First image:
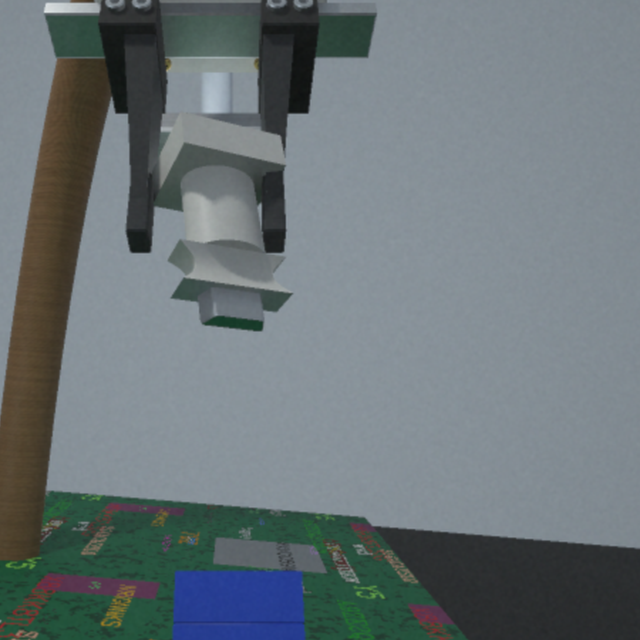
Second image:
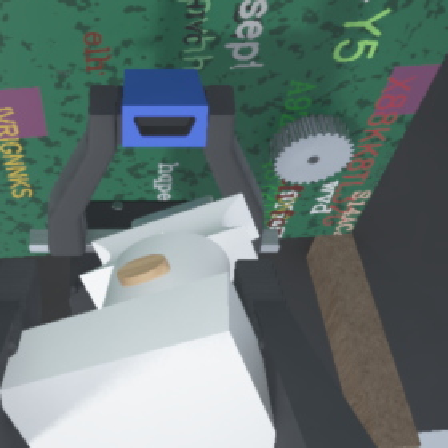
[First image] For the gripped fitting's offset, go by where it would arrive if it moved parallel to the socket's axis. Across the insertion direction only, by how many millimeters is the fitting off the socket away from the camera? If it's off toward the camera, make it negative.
+3.8 mm
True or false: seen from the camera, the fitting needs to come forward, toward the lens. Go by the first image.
True
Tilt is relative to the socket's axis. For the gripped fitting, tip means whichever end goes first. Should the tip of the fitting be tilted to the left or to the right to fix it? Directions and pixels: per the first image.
The tip should be tilted to the left.
